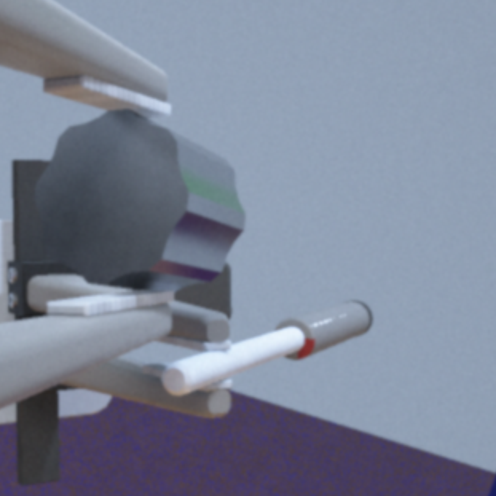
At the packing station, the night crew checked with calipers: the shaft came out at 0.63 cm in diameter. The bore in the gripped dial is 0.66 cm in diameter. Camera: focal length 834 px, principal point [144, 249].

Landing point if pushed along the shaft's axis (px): [184, 217]

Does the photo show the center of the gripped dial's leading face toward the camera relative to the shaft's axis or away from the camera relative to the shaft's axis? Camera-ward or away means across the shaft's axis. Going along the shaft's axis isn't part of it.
Toward

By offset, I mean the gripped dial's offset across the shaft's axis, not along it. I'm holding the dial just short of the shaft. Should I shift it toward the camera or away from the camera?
I should shift it away from the camera.
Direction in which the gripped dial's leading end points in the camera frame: [0.47, 0.11, 0.87]
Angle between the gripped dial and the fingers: 8°
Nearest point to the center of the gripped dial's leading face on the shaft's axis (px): [163, 383]

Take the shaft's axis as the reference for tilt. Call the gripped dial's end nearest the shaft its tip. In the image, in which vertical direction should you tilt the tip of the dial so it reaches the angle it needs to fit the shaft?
Up
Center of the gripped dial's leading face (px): [173, 217]
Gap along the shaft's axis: 0.46 cm
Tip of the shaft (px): [174, 379]

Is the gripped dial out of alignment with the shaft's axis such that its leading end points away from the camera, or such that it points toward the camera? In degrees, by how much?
1° away
